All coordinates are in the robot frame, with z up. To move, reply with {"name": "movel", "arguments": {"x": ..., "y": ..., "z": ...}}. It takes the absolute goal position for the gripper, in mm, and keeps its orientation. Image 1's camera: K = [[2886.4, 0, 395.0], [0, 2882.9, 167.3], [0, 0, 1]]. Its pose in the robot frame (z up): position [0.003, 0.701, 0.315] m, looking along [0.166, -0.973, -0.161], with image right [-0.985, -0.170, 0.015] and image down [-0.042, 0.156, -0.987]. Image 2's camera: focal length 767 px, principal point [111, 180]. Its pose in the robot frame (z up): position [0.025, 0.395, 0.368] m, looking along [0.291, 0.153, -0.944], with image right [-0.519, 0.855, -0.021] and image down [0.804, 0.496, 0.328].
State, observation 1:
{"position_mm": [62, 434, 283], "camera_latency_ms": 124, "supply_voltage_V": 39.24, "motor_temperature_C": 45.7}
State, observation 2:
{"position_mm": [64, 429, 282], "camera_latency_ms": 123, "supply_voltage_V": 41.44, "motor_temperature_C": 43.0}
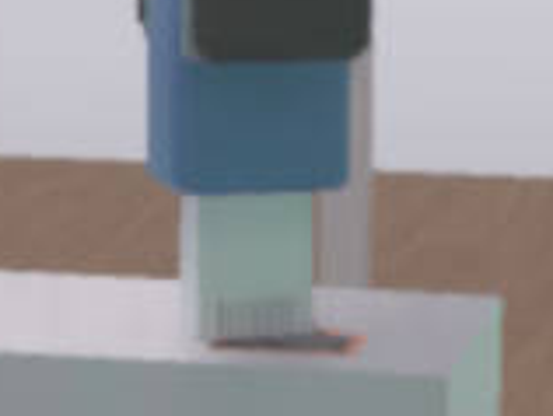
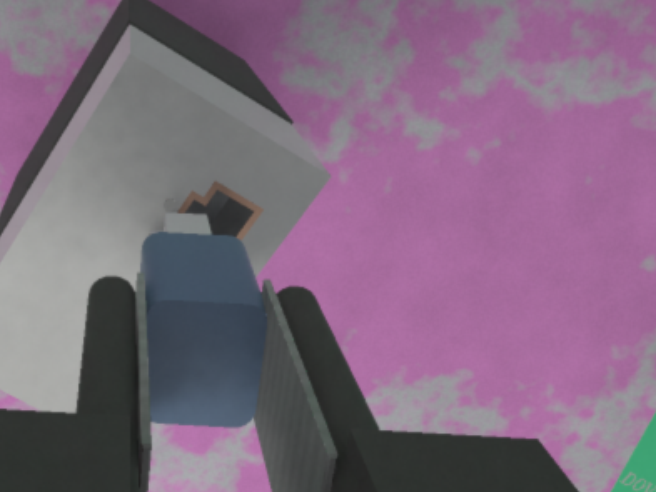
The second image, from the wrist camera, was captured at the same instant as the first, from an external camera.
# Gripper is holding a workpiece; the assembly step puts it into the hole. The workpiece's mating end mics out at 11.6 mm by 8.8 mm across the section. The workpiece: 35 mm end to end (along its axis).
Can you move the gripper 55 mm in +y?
{"name": "movel", "arguments": {"x": 64, "y": 484, "z": 282}}
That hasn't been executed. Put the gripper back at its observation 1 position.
{"name": "movel", "arguments": {"x": 62, "y": 434, "z": 283}}
